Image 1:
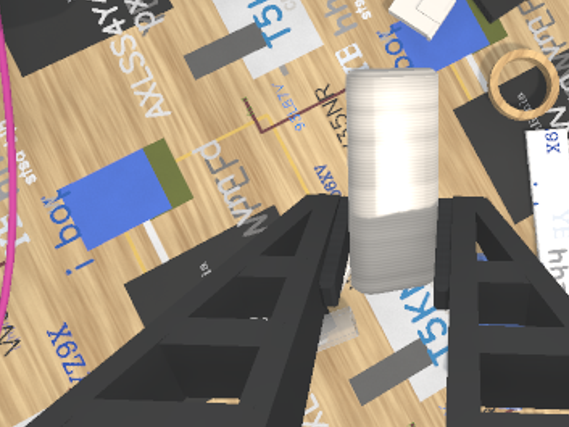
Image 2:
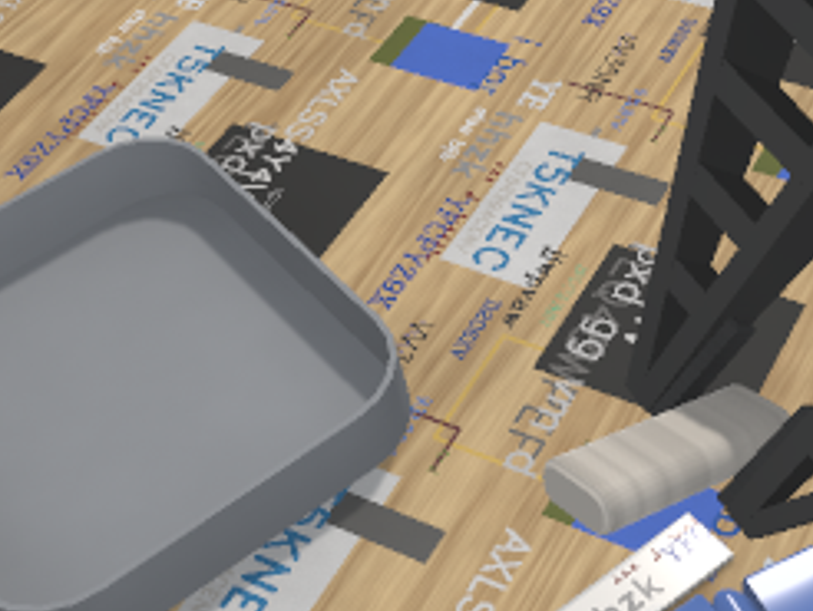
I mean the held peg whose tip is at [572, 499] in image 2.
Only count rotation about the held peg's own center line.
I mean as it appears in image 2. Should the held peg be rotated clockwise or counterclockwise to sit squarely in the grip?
Clockwise

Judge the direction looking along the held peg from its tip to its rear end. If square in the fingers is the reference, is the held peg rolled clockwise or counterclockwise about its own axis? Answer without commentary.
Counterclockwise

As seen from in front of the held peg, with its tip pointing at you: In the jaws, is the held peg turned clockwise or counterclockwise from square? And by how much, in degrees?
23 degrees counterclockwise

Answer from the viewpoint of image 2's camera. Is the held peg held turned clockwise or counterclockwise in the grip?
Counterclockwise
